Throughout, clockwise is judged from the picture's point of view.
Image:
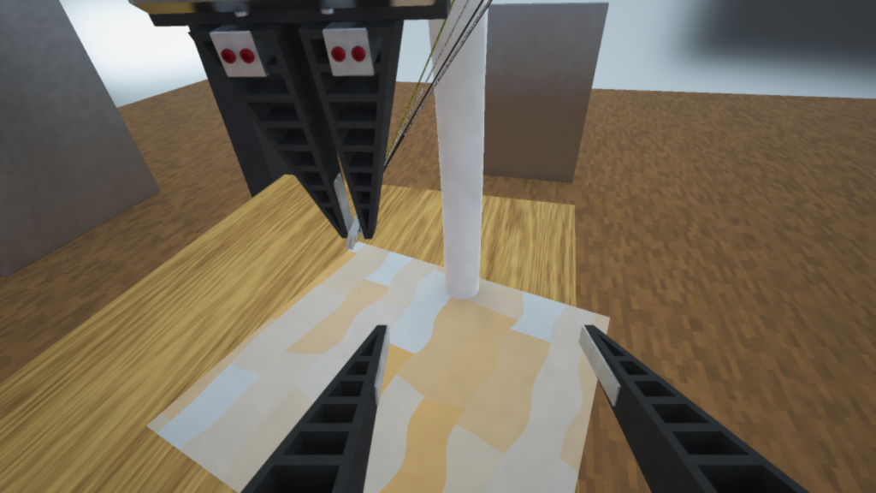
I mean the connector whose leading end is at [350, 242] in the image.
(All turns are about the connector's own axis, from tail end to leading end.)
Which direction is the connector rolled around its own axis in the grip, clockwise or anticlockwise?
clockwise
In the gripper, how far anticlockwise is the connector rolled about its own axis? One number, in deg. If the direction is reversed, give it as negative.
-19.8
